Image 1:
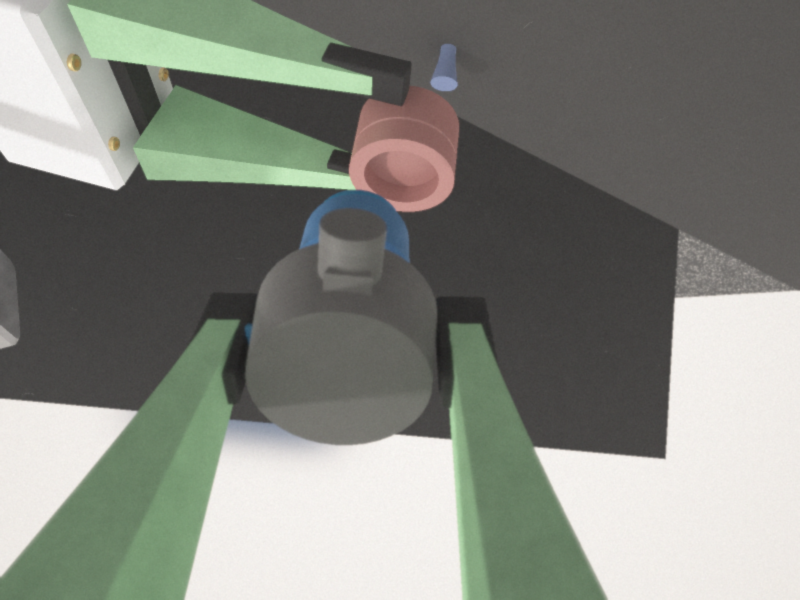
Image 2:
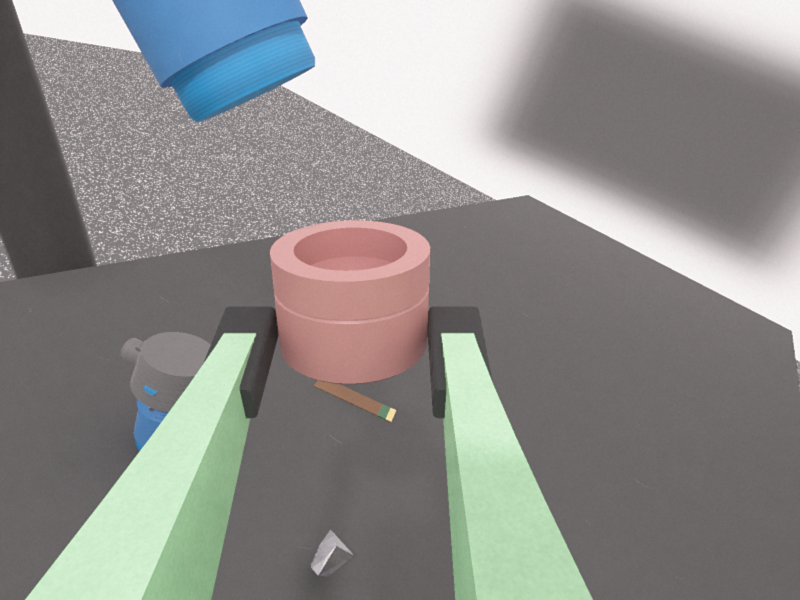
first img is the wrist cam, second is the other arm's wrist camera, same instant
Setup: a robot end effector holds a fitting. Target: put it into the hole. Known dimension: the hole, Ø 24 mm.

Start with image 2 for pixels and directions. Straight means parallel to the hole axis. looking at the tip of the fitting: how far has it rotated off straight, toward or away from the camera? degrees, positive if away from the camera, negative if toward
-9°
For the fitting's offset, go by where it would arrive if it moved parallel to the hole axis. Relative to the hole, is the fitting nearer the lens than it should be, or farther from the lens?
Nearer
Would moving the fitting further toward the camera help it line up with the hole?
No
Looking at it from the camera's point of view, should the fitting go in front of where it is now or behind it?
behind
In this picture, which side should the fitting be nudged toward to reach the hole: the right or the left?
It should be nudged toward the right.
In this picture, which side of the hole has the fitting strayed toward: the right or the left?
It has strayed toward the left.
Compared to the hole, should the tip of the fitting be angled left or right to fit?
Left.
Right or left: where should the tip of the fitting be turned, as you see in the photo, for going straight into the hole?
left
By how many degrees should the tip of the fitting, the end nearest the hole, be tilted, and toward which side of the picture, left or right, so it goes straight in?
23° to the left
